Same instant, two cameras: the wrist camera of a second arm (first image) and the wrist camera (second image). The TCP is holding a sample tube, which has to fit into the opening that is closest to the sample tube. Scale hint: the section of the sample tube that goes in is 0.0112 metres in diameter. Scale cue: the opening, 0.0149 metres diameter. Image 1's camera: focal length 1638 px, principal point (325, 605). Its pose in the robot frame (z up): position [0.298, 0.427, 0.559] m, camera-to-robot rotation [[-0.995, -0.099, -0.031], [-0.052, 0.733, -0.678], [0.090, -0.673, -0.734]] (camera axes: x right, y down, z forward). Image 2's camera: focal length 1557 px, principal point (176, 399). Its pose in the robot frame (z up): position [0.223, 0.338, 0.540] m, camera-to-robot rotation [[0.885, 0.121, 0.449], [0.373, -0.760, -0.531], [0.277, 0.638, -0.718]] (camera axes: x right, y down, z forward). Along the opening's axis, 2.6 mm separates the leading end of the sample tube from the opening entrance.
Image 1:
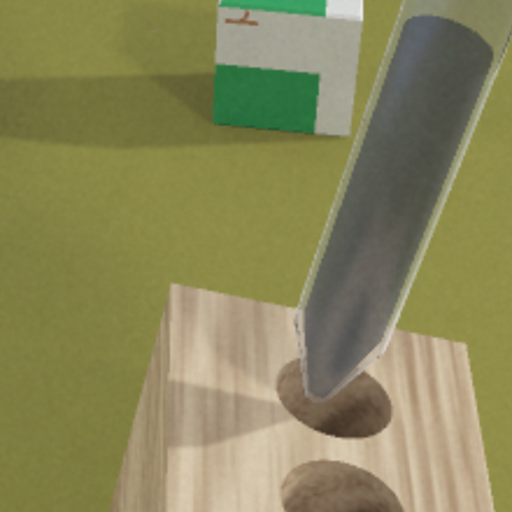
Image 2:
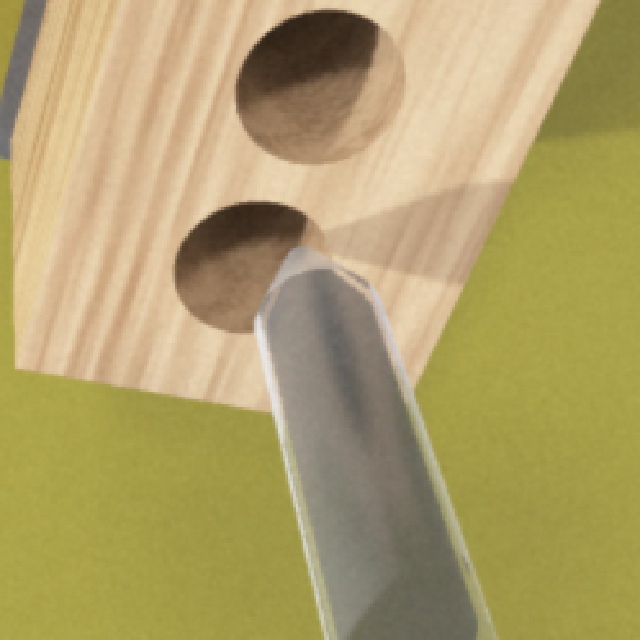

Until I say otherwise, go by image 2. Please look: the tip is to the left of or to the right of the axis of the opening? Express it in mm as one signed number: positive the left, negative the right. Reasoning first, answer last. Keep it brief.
Tip at (301, 258), opening at (252, 269)
Gap along the axis ≈ 2.6 mm
Pushed straight in, it lands at (297, 243)
Its miss has a component of 49.8 px to the right
Scale that way ≈ 10.76 px/mm
Offset = 49.8 / 10.76 = 4.6 mm
Answer: -4.6

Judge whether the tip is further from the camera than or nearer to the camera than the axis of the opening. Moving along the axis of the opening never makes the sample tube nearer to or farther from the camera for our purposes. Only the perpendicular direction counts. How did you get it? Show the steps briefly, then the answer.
Image 2: tip at (301, 258), opening at (252, 269)
Image 1: tip at (316, 395), opening at (334, 396)
Let g be the gap along the axis, d the offset away from image 2's camera, and s the offset to the right in image 2
s ≈ 4.6 mm
In image 2 it looks 0.1 mm out along the axis: 0.57 g + 0.82 d - 0.02 s = 0.1
In image 1 it looks -0.7 mm out along the axis: 0.79 g + 0.41 d - 0.45 s = -0.7
Solving: g = 2.5 mm, d = -1.5 mm
Answer: Nearer
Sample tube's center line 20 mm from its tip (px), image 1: (366, 261)
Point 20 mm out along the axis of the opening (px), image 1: (384, 265)
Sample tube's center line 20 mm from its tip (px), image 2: (339, 392)
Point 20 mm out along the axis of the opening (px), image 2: (283, 400)
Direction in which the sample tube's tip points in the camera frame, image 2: [-0.09, -0.62, 0.78]
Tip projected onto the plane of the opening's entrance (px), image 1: (310, 411)
